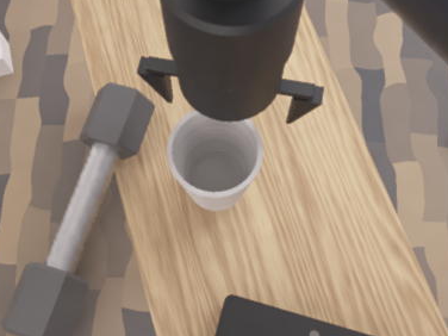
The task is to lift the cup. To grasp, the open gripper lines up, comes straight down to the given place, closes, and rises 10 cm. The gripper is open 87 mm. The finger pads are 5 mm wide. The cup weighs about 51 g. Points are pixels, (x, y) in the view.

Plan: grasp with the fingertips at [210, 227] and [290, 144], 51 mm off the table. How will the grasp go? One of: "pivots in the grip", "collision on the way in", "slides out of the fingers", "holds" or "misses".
slides out of the fingers
